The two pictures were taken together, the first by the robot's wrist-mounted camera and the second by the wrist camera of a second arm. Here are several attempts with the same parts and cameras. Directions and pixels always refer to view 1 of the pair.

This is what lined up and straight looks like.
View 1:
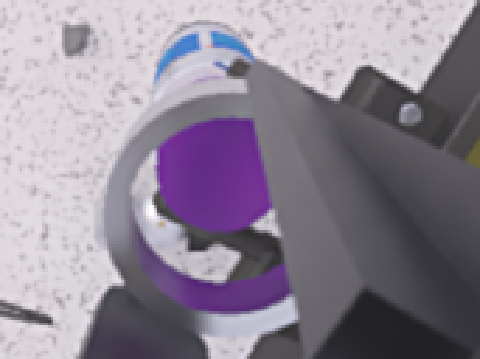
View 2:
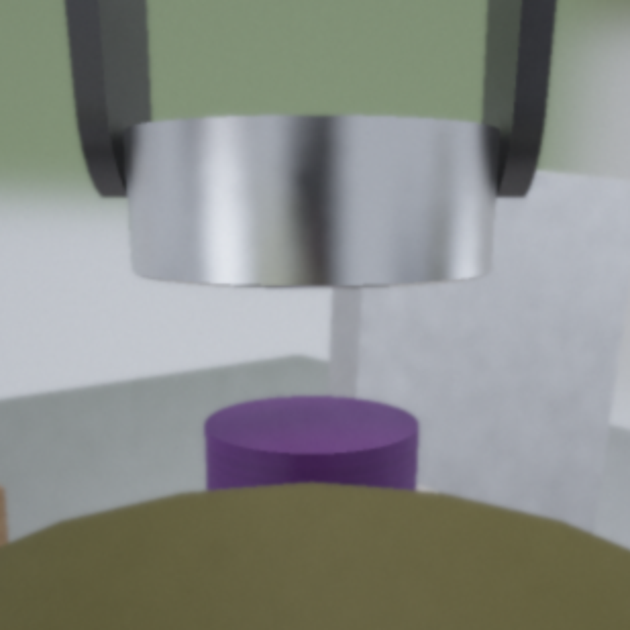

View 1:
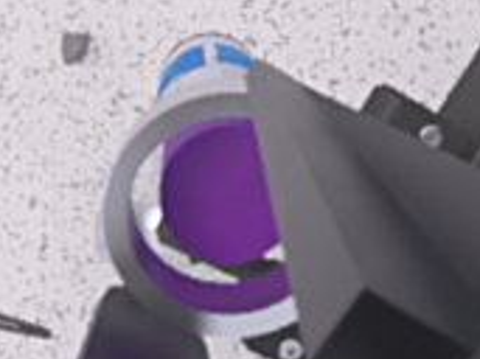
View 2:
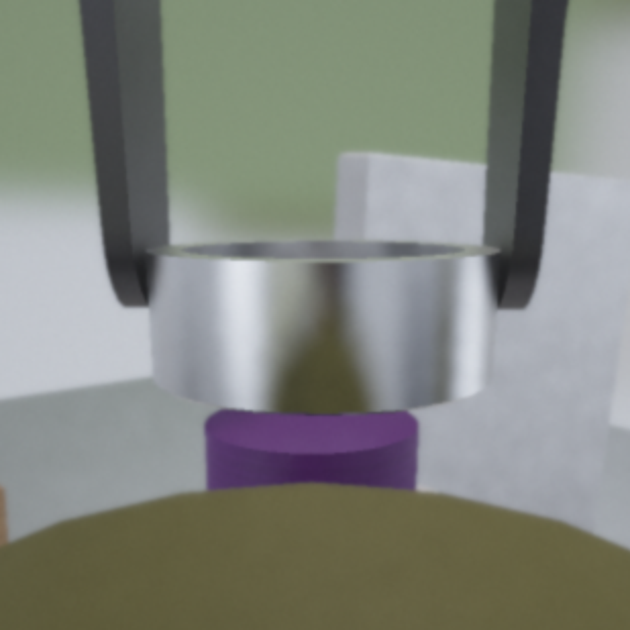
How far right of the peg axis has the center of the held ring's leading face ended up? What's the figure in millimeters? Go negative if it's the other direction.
-1
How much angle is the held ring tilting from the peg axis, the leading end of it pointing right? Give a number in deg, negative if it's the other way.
0
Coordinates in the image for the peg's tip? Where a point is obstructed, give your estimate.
(230, 196)
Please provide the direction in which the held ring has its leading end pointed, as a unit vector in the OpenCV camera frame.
[0.00, -0.27, 0.96]
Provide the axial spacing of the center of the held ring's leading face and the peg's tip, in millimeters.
6

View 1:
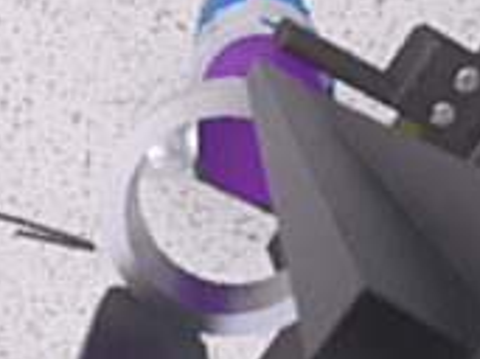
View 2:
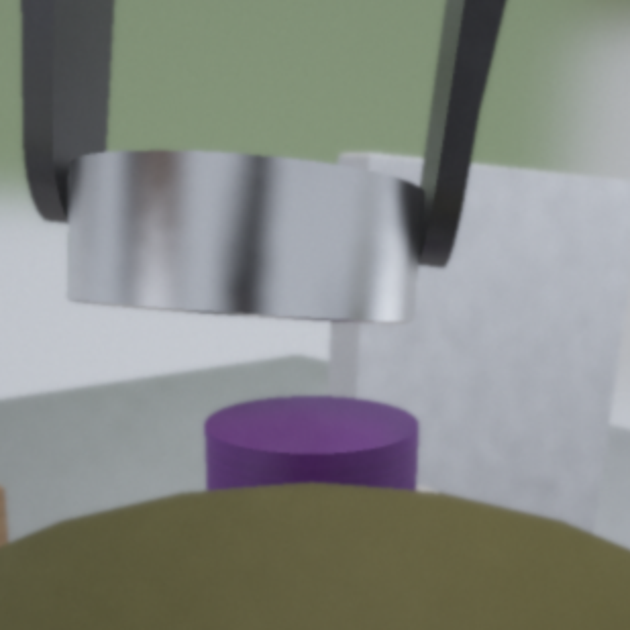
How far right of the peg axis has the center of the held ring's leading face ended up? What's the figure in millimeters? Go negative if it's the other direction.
-6
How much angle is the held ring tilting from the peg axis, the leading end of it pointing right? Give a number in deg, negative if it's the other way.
3
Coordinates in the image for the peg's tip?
(265, 138)
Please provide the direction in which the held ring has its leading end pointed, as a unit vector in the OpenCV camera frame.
[0.12, -0.25, 0.96]
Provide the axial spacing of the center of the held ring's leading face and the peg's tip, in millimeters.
13

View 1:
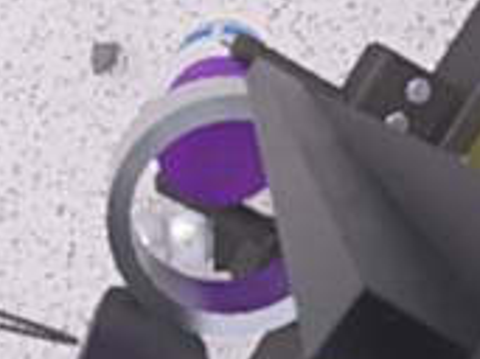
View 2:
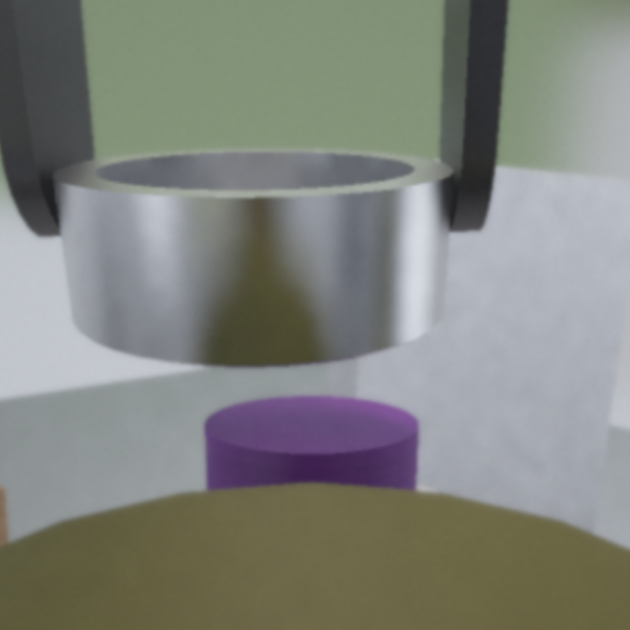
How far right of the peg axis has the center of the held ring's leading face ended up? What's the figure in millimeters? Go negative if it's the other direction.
1
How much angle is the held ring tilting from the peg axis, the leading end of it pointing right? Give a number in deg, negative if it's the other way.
-7
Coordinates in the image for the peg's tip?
(220, 138)
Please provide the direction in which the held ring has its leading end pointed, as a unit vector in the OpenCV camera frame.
[-0.08, -0.30, 0.95]
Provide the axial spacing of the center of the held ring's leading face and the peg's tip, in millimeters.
14
